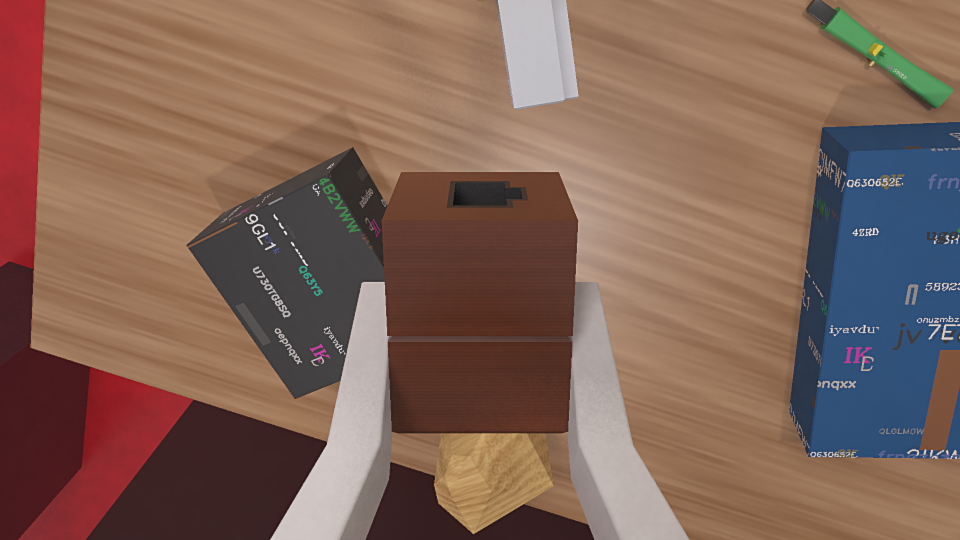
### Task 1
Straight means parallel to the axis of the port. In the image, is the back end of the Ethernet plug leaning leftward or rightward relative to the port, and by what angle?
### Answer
Leftward, 10°
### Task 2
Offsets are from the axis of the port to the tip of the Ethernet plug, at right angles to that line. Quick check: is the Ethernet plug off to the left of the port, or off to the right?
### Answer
It's off to the right.
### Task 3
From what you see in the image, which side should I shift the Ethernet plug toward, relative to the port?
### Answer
The left
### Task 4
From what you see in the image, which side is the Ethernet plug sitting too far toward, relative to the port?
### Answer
The right
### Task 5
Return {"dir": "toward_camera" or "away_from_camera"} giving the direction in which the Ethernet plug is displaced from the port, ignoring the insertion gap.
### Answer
{"dir": "away_from_camera"}
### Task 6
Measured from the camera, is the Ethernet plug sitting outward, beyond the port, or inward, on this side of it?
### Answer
Outward
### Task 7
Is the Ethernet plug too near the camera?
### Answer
No
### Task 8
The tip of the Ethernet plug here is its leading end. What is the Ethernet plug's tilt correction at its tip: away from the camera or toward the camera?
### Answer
The tip needs 6° away from the camera.
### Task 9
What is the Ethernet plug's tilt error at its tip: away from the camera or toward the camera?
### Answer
The tip is off by 6° toward the camera.
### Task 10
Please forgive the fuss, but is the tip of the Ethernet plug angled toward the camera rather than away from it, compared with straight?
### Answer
Yes
